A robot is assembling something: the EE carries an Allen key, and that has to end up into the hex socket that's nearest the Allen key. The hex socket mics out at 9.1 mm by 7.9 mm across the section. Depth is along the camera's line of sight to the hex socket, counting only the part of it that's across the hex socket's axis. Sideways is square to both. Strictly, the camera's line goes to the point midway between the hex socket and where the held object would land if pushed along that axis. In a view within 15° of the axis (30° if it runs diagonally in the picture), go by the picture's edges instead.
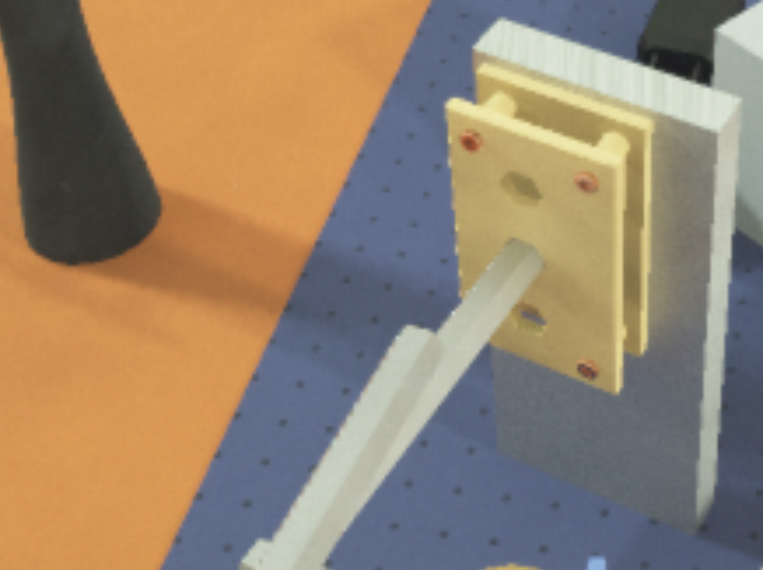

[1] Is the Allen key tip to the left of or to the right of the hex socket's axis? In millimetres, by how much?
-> Right, 2.9 mm

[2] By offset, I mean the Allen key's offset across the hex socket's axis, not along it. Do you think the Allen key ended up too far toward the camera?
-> No
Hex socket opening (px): [521, 190]
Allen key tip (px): [422, 341]
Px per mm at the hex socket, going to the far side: 3.5
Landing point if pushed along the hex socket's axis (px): [530, 205]
